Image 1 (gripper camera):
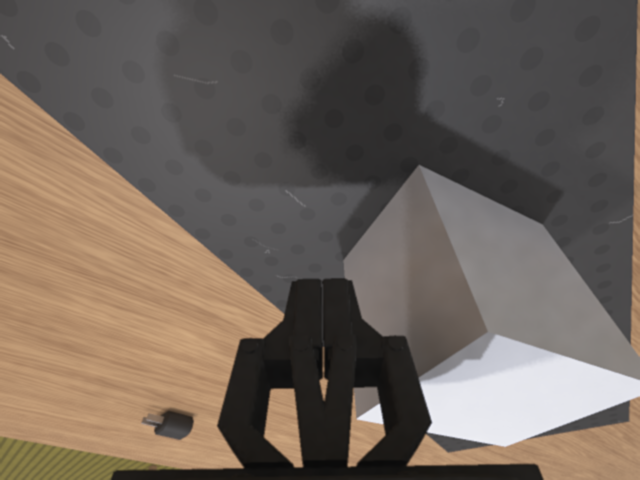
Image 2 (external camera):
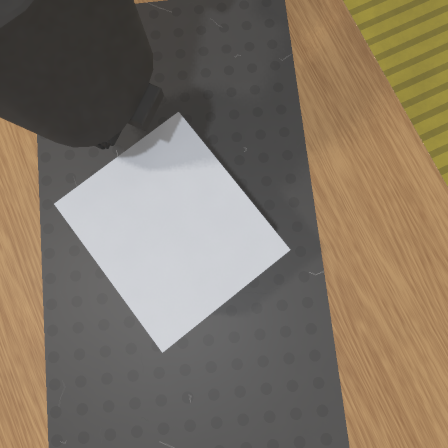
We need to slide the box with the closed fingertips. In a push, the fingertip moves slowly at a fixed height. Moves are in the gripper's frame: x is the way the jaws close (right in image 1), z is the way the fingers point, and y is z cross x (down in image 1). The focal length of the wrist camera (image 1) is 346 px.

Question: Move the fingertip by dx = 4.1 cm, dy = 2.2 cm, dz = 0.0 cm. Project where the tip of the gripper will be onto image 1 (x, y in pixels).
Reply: (421, 327)

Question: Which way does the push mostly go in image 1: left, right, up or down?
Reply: right

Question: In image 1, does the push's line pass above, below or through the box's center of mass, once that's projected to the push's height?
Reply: Through it

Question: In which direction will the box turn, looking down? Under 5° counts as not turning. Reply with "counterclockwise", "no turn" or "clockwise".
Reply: no turn

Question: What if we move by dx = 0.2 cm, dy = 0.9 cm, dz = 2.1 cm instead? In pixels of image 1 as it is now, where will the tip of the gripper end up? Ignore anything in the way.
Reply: (326, 270)

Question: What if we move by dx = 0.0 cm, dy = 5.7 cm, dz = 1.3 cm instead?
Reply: (323, 344)

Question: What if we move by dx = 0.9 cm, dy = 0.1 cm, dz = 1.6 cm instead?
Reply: (343, 268)
